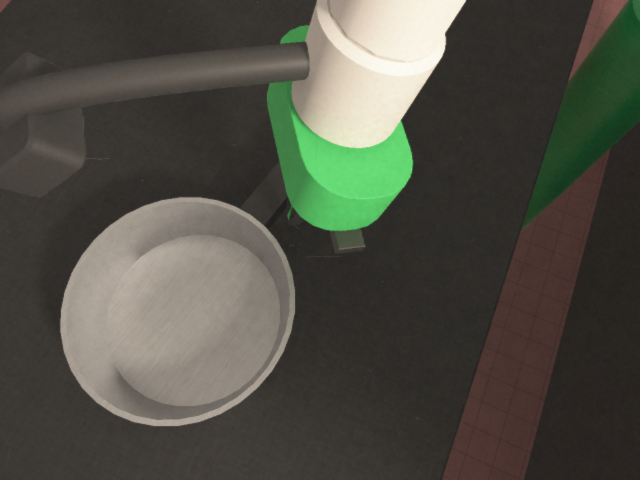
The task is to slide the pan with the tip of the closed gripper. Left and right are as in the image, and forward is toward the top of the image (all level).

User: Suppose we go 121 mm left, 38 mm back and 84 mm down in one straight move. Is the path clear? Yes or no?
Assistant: No
